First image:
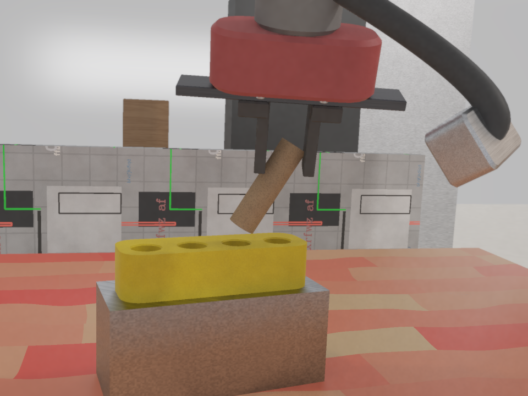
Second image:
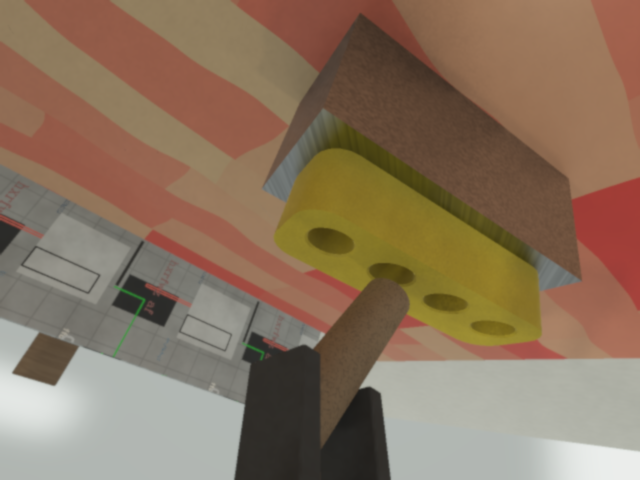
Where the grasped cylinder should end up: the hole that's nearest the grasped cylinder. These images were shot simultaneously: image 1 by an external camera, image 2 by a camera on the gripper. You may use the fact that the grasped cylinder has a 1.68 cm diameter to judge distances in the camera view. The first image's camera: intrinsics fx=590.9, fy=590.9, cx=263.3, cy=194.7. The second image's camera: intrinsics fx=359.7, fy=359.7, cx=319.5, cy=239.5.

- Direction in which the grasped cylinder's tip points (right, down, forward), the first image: [-0.54, 0.83, 0.09]
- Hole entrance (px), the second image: (391, 275)
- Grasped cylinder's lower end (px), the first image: (241, 225)
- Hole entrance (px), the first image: (236, 242)
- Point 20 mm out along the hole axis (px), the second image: (382, 325)
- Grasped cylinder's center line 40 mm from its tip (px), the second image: (327, 378)
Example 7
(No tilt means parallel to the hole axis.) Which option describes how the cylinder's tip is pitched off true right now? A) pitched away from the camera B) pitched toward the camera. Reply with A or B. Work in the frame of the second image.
A
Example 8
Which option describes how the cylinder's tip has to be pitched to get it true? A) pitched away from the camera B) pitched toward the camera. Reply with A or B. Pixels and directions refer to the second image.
B
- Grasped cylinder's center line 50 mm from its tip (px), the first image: (286, 156)
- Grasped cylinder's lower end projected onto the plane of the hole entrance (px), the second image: (391, 271)
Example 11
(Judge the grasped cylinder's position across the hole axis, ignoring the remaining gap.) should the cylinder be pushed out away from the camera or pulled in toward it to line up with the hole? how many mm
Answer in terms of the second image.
pushed out away from the camera, 3.3 mm
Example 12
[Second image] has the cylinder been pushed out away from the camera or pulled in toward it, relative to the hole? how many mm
pulled in toward the camera, 3.3 mm
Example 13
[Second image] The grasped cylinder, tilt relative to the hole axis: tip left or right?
Right
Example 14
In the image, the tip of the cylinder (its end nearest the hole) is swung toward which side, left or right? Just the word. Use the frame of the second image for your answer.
right
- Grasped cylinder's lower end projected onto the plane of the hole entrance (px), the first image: (240, 243)
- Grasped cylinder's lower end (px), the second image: (387, 298)
